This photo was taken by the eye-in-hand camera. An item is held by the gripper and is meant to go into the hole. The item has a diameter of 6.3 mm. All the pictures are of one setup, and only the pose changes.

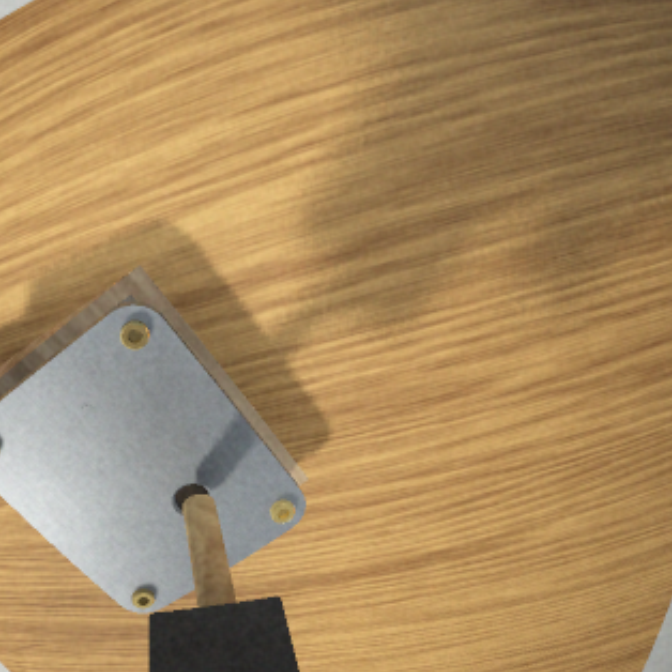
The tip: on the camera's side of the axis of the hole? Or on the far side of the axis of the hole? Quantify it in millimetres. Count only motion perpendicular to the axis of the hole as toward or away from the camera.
Camera's side, 1.1 mm

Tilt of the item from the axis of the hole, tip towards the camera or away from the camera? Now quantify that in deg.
Towards, 10°

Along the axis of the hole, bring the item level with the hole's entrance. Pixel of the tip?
[196, 494]

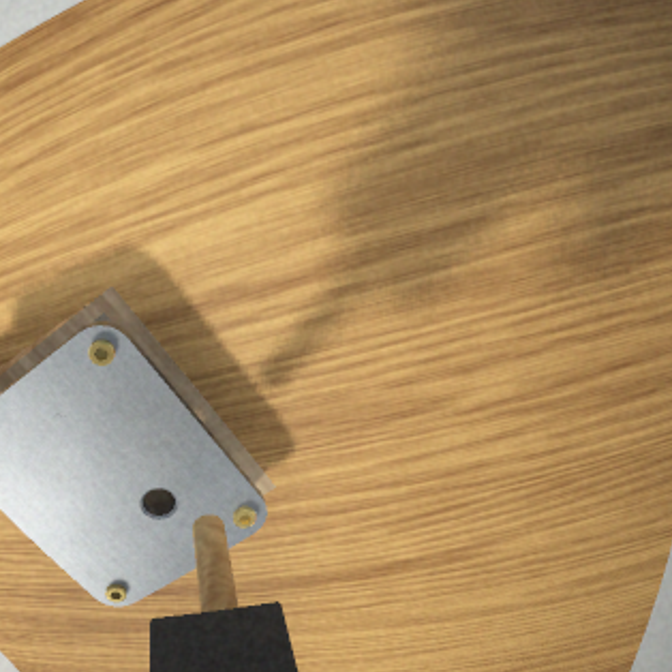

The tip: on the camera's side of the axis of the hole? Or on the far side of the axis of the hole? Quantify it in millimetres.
Camera's side, 1.0 mm

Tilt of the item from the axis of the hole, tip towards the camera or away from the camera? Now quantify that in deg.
Towards, 2°

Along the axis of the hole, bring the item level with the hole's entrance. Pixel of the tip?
[204, 497]

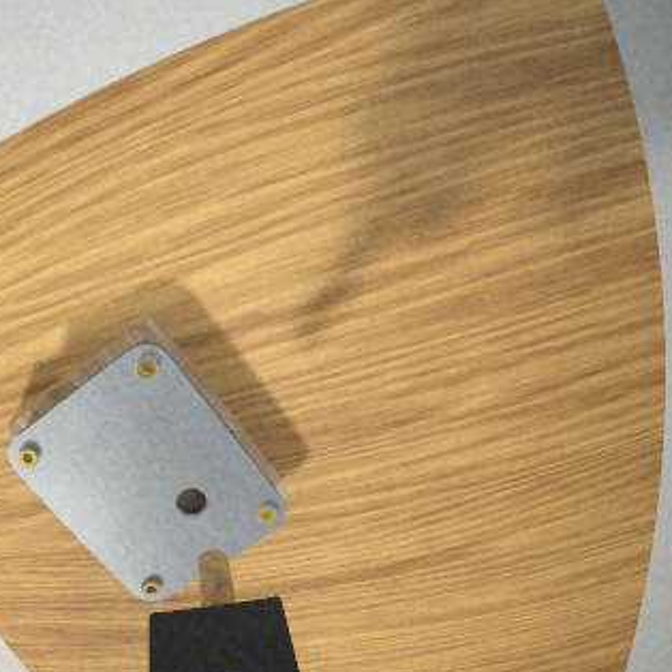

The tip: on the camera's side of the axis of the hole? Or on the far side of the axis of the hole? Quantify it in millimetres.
Camera's side, 0.1 mm

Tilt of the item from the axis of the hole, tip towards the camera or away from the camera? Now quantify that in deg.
Away, 5°

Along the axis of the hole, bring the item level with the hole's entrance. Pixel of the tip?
[204, 501]

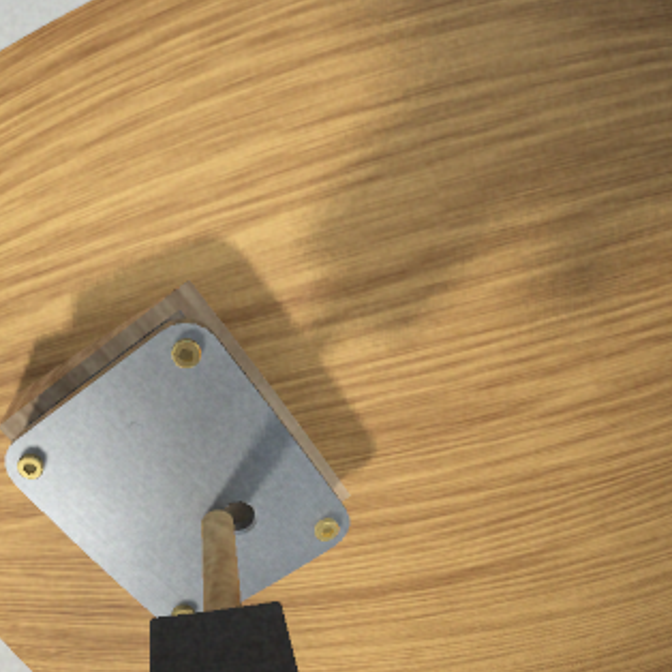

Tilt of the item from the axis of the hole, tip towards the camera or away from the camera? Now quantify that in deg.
Towards, 3°

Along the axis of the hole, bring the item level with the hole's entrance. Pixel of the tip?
[217, 521]

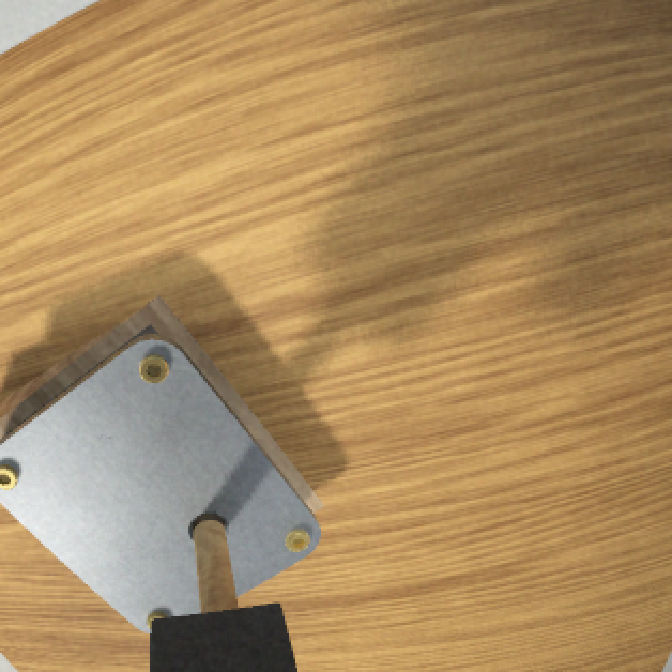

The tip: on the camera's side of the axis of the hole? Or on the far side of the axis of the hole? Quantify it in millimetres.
0.0 mm

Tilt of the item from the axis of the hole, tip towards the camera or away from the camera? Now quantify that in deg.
0°

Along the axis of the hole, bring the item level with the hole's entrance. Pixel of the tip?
[208, 529]
